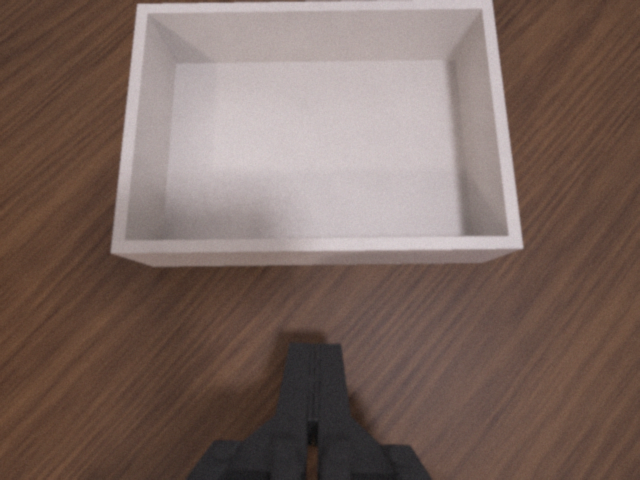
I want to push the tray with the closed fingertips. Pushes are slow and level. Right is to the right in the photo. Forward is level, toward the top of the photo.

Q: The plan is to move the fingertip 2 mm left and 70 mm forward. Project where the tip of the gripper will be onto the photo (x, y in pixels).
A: [309, 164]

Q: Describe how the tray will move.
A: It slides along with almost no turn.
